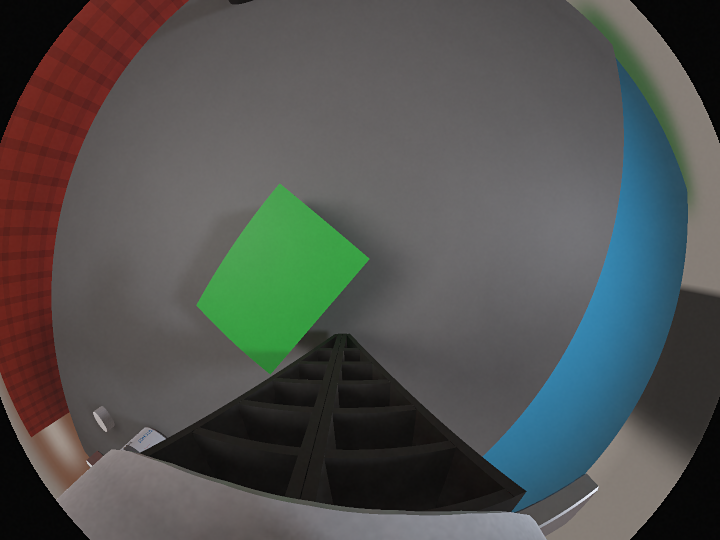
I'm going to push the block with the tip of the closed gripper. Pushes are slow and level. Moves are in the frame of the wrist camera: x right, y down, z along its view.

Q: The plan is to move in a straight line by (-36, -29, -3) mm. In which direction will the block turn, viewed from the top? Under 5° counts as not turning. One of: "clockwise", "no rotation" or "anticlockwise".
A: clockwise

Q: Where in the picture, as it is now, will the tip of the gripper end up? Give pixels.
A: (276, 292)

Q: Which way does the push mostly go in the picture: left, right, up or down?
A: left
